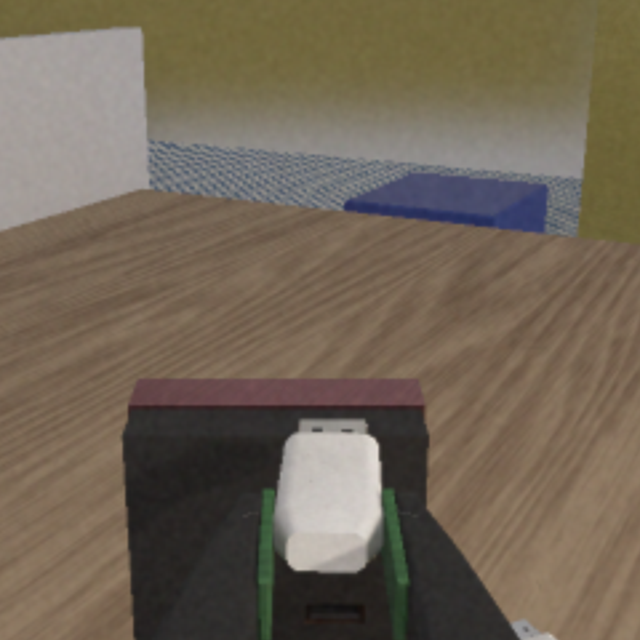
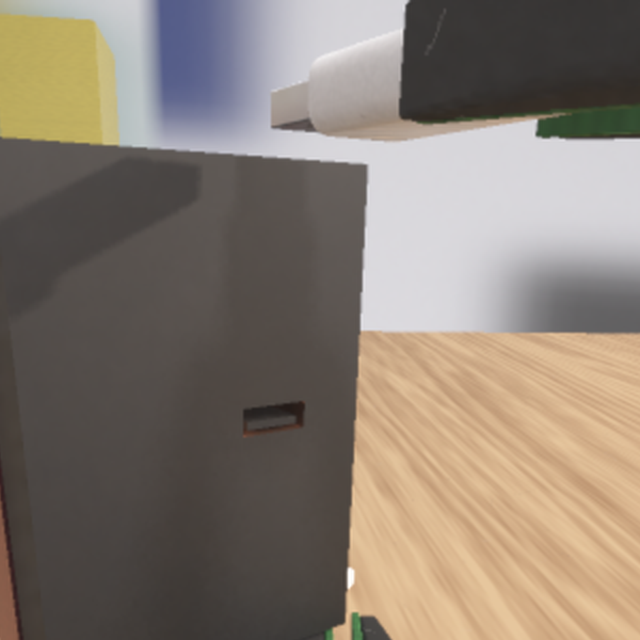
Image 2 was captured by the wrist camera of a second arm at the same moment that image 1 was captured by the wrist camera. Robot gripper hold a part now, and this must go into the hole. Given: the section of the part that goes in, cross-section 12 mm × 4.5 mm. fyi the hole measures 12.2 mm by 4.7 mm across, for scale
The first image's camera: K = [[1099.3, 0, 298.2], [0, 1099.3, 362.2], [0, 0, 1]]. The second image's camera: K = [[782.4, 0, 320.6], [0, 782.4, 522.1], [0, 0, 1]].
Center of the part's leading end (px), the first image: (332, 431)
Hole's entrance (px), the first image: (334, 614)
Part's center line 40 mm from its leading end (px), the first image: (327, 527)
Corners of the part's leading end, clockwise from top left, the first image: (299, 418), (365, 420), (365, 443), (299, 442)
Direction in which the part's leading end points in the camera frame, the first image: [0.05, -0.29, 0.95]
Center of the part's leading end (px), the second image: (307, 114)
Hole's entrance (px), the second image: (274, 418)
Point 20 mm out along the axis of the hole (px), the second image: (348, 448)
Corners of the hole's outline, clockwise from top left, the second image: (243, 409), (304, 400), (304, 427), (243, 437)
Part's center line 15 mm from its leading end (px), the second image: (374, 97)
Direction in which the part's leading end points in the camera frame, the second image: [-0.55, -0.28, 0.78]
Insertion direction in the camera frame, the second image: [-0.59, -0.32, 0.74]
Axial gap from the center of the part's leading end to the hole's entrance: 9 mm
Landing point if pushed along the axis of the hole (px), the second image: (270, 118)
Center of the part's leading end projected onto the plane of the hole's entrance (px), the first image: (331, 411)
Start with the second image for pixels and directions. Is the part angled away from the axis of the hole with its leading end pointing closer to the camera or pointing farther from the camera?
Farther
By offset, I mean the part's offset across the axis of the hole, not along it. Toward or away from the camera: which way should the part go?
Away from the camera
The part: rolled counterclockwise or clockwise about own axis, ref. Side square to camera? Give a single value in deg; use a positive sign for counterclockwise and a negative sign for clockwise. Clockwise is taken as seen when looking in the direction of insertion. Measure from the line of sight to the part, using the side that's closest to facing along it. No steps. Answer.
-14.6
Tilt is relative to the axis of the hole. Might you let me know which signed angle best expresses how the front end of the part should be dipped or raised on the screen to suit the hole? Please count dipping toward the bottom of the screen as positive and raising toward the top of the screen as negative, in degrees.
-2.6°
